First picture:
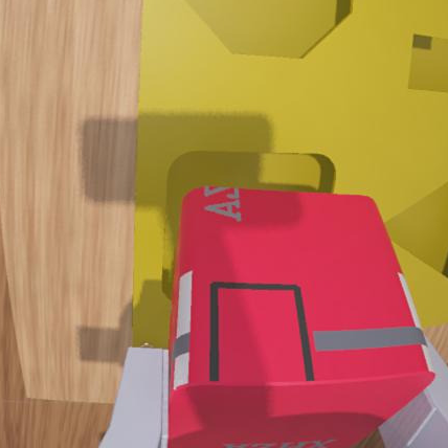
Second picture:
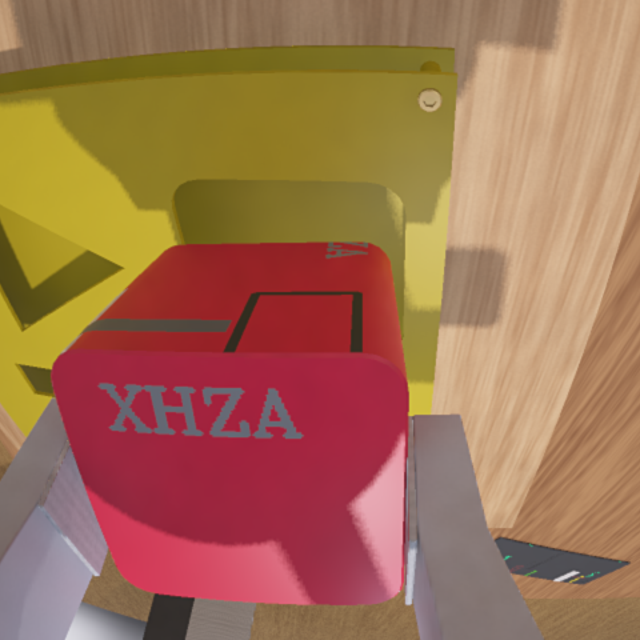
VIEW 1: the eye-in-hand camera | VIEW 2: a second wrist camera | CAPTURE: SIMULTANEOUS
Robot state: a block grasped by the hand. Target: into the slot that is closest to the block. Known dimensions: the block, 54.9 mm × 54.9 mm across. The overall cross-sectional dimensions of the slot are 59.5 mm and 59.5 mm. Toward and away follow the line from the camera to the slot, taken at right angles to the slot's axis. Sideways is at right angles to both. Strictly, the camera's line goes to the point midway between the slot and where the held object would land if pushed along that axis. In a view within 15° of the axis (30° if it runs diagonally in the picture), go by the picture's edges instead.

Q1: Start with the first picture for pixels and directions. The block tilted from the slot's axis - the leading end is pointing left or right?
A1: Right
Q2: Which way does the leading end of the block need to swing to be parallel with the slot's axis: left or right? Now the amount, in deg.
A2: Left, 16°
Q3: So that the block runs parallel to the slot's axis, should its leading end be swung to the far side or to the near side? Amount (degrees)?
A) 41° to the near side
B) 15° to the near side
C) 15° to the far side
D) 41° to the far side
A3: C
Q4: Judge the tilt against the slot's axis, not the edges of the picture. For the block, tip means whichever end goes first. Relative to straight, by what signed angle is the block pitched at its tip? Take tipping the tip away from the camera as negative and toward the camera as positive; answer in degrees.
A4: +15°
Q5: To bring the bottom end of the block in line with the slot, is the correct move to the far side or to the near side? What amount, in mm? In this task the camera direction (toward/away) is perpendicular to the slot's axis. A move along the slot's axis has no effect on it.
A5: Far side, 3 mm
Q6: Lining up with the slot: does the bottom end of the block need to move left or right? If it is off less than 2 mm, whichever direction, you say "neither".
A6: neither
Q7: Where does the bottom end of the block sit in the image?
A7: [267, 257]
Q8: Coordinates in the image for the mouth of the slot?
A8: [249, 233]
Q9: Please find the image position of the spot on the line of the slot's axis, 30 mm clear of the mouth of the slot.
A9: [273, 279]
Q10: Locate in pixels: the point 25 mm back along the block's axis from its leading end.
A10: [276, 329]
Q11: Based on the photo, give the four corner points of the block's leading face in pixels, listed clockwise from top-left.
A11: [183, 182], [383, 194], [325, 307], [170, 303]
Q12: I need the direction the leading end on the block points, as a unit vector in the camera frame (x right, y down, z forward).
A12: [0.06, -0.56, 0.83]
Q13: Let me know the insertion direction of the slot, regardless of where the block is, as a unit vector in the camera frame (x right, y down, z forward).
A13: [-0.07, -0.24, 0.97]
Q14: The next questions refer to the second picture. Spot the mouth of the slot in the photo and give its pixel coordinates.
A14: [292, 276]
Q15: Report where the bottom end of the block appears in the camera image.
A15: [277, 352]
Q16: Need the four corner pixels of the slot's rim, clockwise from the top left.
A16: [164, 179], [406, 183], [402, 357], [211, 344]
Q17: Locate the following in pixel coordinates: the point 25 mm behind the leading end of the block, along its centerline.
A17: [260, 409]
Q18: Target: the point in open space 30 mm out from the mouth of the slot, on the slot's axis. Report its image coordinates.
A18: [267, 362]
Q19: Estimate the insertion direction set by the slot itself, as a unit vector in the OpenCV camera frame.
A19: [0.07, -0.65, 0.76]
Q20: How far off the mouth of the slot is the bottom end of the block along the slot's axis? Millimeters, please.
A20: 23 mm
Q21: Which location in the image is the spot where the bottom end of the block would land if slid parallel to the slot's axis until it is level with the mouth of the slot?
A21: [295, 287]
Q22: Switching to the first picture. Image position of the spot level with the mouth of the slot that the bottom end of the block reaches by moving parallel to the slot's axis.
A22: [249, 224]
